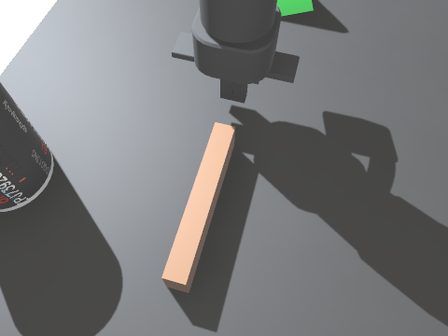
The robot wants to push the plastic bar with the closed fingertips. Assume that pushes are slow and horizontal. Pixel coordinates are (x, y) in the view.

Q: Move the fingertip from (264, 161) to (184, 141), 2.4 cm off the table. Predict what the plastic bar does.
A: It slides, and turns counterclockwise by about 35° (seen from above).
